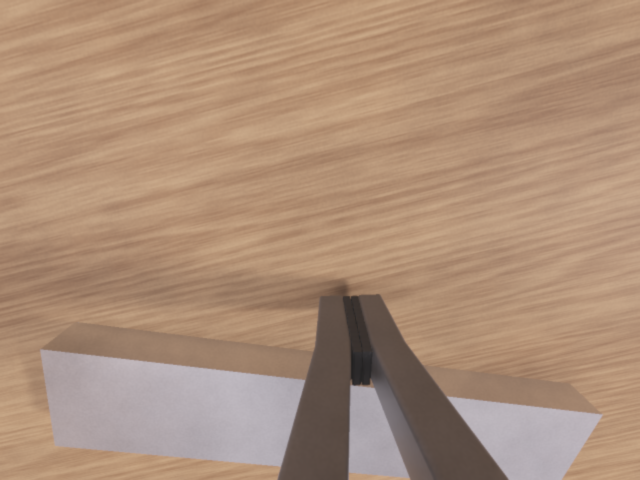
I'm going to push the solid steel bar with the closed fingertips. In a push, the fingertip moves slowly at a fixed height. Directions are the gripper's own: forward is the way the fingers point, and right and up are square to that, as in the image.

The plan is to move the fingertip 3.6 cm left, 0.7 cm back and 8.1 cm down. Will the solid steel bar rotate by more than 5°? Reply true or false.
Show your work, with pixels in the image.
The push goes from (350, 309) to (267, 472).
In the image, it goes mostly down.
The center of mass is at (331, 412).
The push's line passes left of the center of mass.
Pushing down, left of the center of mass, turns it counterclockwise.
Answer: true
